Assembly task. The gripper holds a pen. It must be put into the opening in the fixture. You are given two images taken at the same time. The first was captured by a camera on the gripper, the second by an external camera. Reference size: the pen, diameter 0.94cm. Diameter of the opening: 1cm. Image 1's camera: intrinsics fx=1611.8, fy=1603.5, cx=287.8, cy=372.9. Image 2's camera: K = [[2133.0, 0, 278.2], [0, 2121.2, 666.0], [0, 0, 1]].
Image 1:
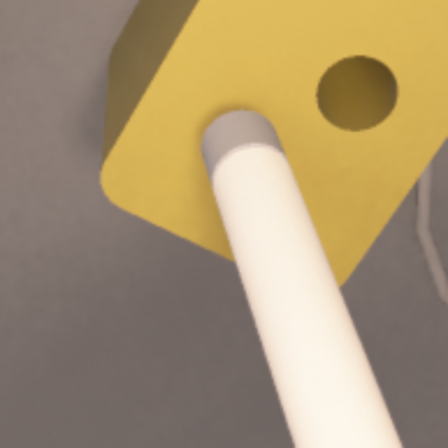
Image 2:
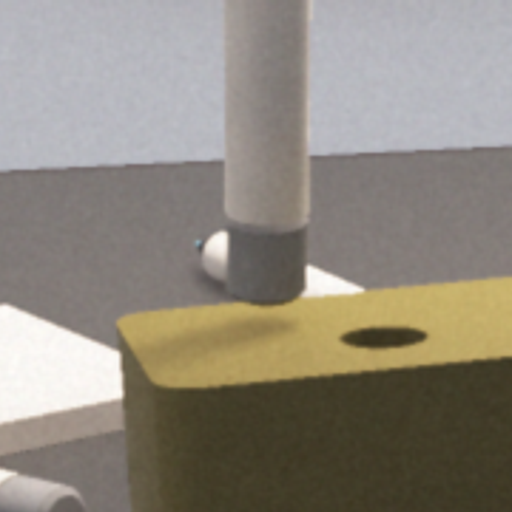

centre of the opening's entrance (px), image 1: (357, 94)
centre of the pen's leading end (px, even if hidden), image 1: (238, 140)
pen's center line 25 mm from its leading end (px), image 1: (278, 253)
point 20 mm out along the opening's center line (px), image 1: (375, 169)
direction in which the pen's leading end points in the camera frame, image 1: [-0.20, -0.60, 0.77]
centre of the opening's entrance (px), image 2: (383, 337)
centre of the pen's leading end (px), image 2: (266, 294)
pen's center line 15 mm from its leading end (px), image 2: (267, 168)
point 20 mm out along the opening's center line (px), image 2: (379, 157)
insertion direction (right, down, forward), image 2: [0.04, 0.92, 0.39]
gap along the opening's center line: 3.6 mm
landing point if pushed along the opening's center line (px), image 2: (268, 324)
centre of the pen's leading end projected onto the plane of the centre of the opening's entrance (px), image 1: (236, 127)
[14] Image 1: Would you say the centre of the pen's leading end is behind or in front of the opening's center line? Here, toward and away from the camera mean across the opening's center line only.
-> behind
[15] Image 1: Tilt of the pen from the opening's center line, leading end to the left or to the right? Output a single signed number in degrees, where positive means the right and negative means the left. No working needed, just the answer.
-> -7
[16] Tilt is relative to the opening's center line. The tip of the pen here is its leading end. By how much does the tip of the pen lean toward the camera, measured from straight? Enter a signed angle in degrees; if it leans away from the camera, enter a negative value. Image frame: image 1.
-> 5°
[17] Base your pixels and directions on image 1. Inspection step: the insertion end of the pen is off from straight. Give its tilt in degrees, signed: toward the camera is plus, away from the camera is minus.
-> 5°
